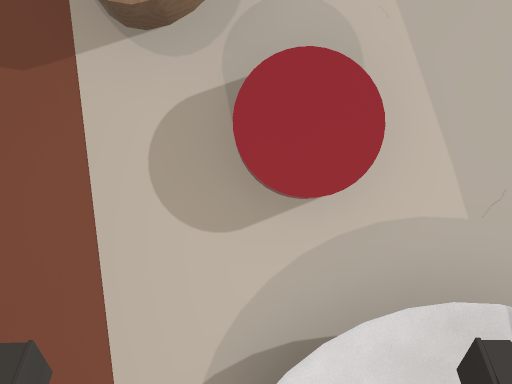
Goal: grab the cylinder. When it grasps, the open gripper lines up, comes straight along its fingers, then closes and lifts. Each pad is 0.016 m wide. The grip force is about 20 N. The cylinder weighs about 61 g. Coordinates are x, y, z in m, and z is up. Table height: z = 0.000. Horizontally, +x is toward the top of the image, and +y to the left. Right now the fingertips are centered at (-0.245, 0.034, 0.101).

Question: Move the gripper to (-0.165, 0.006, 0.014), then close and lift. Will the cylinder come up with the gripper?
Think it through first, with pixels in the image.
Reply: Open fingertips: (198, 111) and (436, 110)
Their height above the table: 0.014 m
Way in: clear.
The fingers overlap it by 0.016 m from their tips.
Width at the pads: 0.064 m
Once gripped, the pads press on it head-on.
Weight: about 61 g
Center of mass: (306, 125)
The pads can hold that.
Answer: Yes.

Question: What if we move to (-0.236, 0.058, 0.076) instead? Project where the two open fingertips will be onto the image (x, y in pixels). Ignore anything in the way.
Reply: (2, 303) and (348, 301)
